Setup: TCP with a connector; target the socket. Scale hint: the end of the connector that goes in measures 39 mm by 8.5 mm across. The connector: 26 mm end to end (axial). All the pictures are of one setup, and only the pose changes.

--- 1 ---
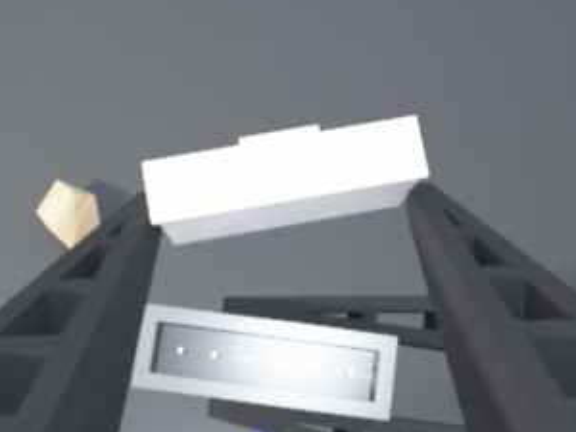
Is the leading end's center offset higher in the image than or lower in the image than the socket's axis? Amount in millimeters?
higher, 27 mm
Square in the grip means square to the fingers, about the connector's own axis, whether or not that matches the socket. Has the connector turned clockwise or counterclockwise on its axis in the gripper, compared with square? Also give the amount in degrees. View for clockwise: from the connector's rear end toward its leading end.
counterclockwise, 8 degrees
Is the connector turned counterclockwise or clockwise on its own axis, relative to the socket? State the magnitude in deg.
counterclockwise, 18 degrees
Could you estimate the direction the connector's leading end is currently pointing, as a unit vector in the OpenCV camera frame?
[-0.02, 0.22, 0.98]

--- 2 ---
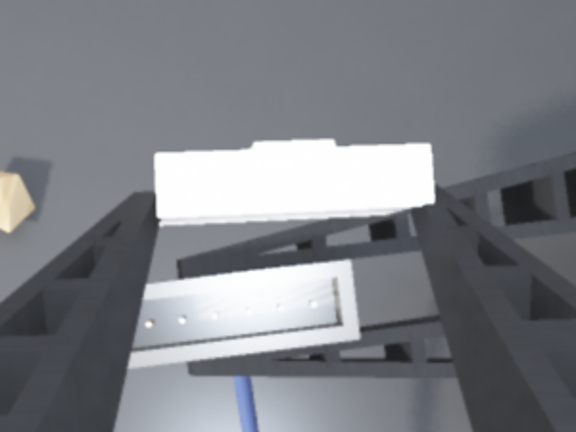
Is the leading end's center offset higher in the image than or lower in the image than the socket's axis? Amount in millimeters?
higher, 21 mm
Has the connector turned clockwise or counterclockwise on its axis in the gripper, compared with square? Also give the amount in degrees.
counterclockwise, 1 degree
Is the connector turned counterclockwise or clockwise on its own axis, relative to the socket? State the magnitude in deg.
clockwise, 4 degrees
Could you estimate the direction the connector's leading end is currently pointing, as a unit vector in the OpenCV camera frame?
[-0.15, 0.12, 0.98]

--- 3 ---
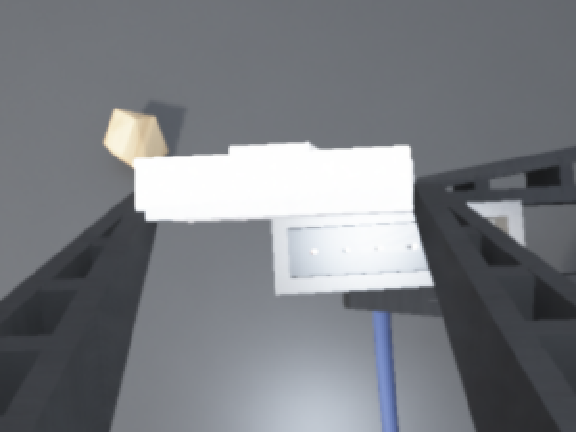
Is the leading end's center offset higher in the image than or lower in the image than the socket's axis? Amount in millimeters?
higher, 9 mm
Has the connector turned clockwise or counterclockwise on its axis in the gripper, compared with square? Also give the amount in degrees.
0 degrees
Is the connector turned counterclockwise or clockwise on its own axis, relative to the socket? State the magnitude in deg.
clockwise, 1 degree
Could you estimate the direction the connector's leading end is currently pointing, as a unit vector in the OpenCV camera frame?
[0.17, 0.08, 0.98]

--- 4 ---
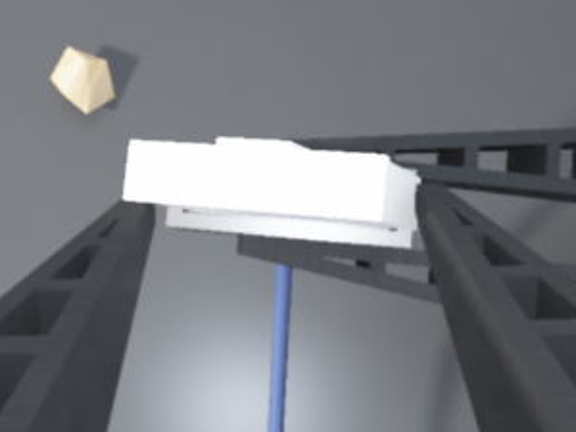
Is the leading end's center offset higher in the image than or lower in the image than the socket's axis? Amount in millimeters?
0 mm
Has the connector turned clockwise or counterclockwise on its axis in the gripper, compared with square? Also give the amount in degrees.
clockwise, 8 degrees
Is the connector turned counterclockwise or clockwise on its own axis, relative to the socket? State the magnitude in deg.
clockwise, 1 degree
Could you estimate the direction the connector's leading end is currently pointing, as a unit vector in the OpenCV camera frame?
[0.34, 0.13, 0.93]

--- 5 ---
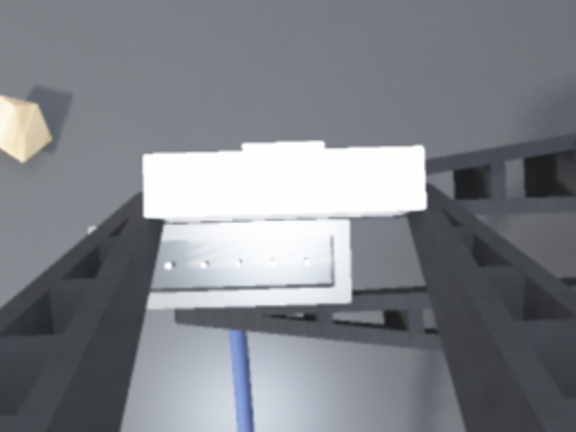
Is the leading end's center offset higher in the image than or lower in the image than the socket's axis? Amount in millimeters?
higher, 12 mm
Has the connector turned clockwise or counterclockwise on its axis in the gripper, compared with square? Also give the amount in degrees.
0 degrees
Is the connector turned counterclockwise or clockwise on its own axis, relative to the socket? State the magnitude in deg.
0 degrees
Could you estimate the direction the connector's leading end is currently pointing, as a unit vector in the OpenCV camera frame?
[0.00, 0.10, 1.00]
